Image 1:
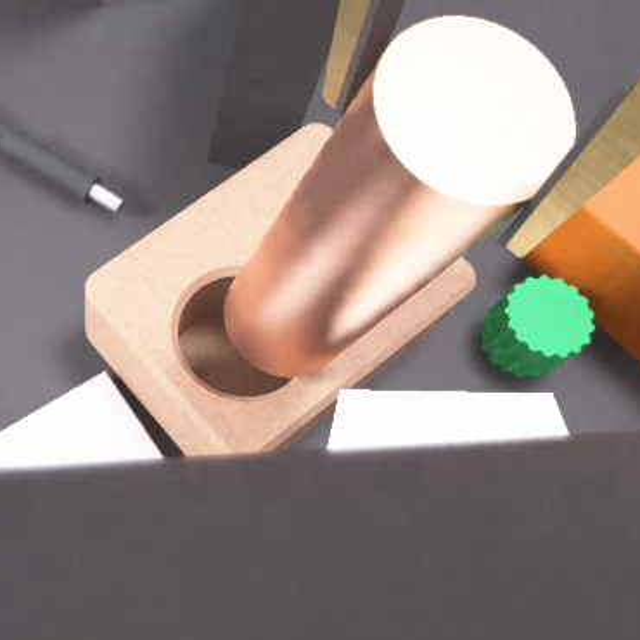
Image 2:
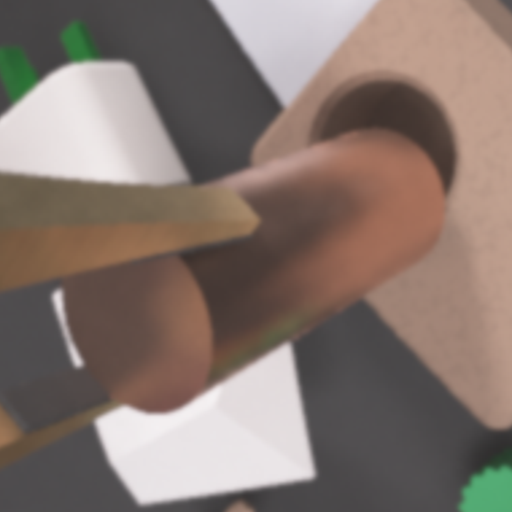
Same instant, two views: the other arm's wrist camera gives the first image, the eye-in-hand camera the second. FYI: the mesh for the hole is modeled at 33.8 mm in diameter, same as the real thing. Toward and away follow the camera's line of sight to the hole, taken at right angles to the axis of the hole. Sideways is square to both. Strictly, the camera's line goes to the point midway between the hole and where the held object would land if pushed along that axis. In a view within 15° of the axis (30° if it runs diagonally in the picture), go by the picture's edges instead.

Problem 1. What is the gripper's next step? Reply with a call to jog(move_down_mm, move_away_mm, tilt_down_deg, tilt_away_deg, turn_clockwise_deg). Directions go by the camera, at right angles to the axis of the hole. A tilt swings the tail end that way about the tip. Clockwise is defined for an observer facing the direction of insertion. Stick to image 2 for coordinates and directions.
jog(-9.0, 0.1, -5, -5, 0)

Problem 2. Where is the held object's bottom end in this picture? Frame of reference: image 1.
(285, 317)

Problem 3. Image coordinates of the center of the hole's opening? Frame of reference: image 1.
(245, 331)

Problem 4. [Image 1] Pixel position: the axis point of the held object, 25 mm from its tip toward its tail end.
(322, 276)

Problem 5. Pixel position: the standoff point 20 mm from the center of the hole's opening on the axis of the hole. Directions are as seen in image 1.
(260, 295)

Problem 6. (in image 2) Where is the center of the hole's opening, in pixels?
(382, 157)

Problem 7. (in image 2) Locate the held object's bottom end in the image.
(380, 200)

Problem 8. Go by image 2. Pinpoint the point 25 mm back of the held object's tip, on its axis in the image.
(322, 227)

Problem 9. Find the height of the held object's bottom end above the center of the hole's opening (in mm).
6

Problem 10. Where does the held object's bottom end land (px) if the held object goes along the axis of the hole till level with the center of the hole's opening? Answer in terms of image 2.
(392, 197)

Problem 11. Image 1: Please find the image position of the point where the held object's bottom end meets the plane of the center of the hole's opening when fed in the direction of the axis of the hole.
(279, 327)
